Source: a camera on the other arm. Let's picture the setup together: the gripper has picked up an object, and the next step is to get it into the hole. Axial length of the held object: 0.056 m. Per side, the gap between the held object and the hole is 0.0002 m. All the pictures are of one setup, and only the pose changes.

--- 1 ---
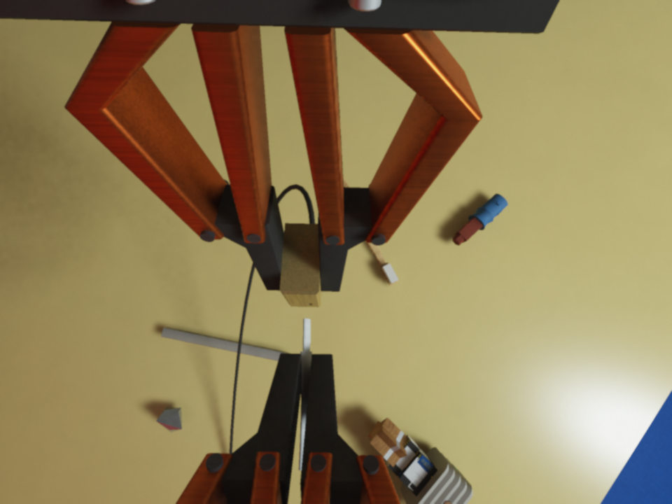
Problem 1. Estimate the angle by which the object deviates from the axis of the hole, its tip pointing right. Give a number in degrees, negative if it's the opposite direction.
-2

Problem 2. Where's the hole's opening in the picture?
(309, 304)

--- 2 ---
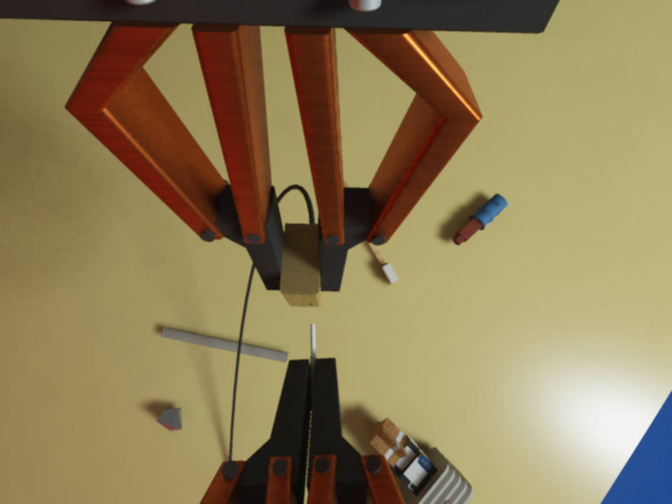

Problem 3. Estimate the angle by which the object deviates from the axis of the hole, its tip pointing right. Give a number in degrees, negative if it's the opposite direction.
-4

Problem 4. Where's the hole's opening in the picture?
(309, 304)
